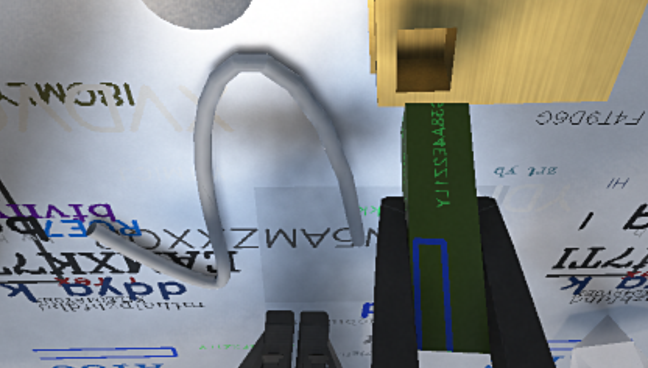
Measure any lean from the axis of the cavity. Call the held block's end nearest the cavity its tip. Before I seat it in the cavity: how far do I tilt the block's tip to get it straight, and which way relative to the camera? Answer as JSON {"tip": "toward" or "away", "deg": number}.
{"tip": "away", "deg": 23}
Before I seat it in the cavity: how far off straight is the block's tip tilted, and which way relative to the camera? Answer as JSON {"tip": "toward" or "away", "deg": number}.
{"tip": "toward", "deg": 23}
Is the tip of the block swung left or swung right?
It's swung right.
